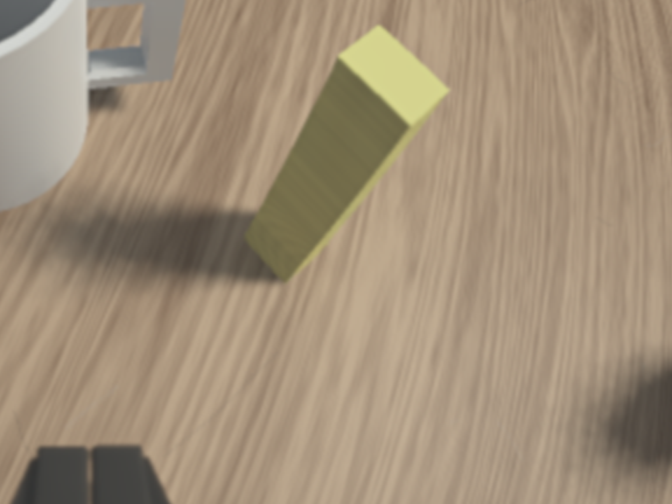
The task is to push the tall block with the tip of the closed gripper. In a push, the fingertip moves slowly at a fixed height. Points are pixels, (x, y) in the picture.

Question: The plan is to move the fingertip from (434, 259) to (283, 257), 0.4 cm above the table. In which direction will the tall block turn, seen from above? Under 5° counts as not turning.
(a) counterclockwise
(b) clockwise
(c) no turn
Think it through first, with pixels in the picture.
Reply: In the picture, it goes mostly left.
The center of mass is at (325, 180). Projected to the push's height, it's at (283, 242).
The push's line passes below the center of mass.
Pushing left, below the center of mass, turns it clockwise.
Answer: b
